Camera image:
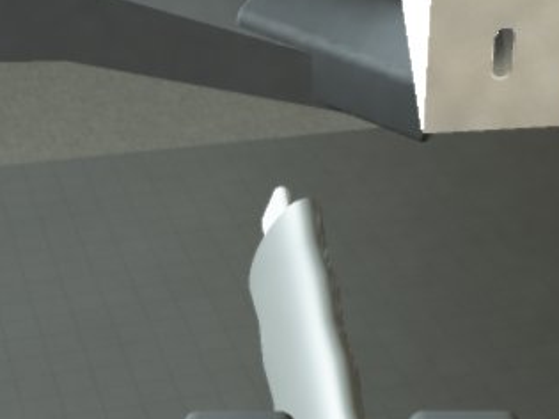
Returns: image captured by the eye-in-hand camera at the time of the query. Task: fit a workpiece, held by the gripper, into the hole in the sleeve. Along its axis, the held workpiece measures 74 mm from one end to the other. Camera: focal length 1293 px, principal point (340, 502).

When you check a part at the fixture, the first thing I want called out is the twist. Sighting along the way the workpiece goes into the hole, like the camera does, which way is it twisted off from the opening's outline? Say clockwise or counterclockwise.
clockwise
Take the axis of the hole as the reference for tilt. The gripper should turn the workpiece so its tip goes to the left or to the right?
So the tip goes to the right.
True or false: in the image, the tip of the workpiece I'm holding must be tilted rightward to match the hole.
True
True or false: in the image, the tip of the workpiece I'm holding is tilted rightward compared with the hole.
False
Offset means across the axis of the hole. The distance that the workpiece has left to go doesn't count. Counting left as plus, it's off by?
25 mm
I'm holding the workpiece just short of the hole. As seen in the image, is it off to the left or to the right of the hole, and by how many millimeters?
To the left, 25 mm
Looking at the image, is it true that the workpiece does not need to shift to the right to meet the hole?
No
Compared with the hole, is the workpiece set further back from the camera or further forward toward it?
Further back
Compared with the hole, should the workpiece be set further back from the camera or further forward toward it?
Further forward
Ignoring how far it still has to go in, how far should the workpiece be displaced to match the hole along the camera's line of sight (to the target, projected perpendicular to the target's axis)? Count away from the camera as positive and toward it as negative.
-4 mm
